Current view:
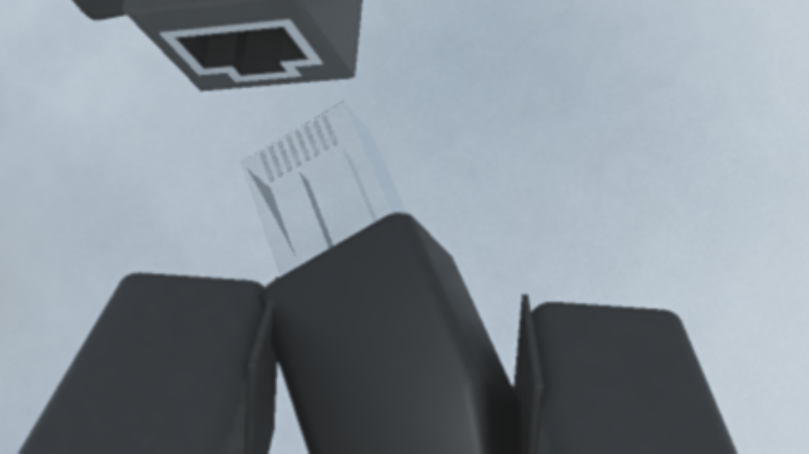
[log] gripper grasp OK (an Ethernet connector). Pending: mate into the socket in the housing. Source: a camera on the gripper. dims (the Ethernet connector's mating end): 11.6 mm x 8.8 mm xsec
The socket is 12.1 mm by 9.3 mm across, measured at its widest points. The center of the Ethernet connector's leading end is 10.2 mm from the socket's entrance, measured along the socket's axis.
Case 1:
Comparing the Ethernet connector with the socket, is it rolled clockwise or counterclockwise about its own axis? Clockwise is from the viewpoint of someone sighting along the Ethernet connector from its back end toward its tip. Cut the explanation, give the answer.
counterclockwise

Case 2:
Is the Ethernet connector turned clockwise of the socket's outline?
No.

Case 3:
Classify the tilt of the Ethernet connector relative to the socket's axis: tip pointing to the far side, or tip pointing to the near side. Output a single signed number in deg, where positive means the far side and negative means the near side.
14

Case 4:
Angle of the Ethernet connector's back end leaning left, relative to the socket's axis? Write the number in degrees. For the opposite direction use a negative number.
-23

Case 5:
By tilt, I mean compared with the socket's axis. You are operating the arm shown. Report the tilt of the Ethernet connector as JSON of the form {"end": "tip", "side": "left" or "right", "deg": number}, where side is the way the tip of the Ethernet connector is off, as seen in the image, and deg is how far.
{"end": "tip", "side": "left", "deg": 23}

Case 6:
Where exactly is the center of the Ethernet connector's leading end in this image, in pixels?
(305, 144)

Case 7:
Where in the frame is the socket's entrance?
(242, 48)

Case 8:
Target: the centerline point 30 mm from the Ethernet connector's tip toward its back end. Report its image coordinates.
(418, 427)

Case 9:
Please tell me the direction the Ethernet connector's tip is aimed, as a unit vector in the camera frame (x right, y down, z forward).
[-0.37, -0.69, 0.62]

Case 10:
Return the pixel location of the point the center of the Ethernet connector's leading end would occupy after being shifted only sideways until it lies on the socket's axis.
(227, 139)

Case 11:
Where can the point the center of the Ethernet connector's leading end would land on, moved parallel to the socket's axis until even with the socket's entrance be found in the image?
(316, 52)
